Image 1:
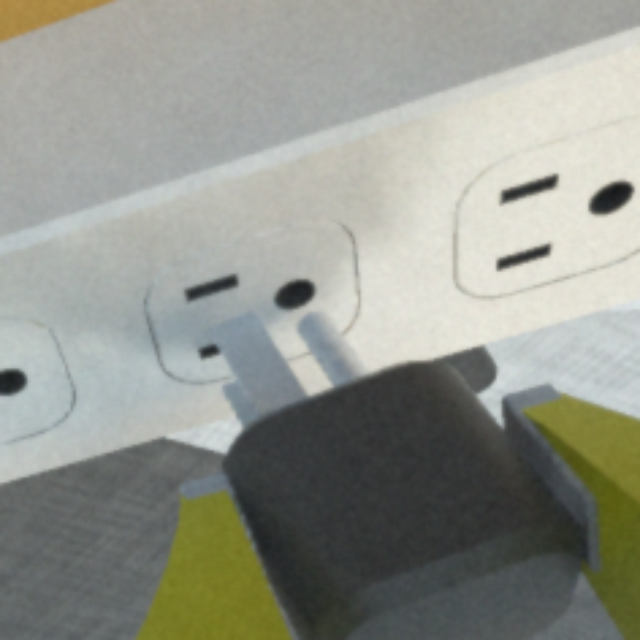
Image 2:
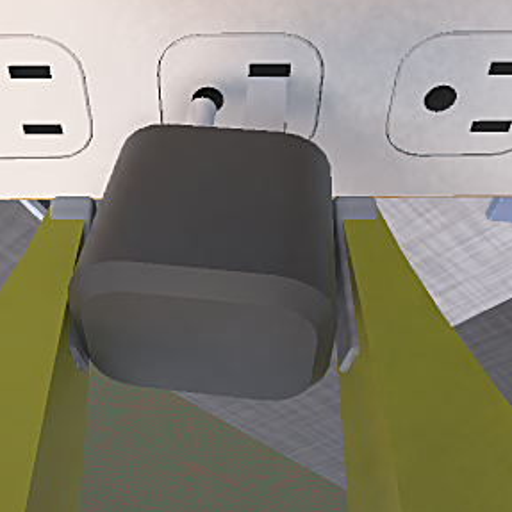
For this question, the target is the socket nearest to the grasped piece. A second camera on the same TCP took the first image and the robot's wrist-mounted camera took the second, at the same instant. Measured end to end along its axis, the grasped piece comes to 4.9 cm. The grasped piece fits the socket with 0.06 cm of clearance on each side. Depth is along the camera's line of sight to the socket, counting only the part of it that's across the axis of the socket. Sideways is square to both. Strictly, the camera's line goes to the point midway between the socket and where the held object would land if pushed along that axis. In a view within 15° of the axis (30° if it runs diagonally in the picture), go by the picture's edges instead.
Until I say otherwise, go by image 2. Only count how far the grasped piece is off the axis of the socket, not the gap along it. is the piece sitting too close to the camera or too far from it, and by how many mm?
too close to the camera, 1.5 mm
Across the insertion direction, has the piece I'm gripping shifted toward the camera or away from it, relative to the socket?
It has shifted toward the camera.
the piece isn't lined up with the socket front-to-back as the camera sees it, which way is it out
forward, toward the camera
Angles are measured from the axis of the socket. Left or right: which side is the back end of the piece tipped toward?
Left
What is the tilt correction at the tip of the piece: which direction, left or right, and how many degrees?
Left, 7°
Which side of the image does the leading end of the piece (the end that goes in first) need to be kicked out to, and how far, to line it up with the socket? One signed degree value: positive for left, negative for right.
7°
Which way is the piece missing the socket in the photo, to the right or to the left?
It's missing it to the left.
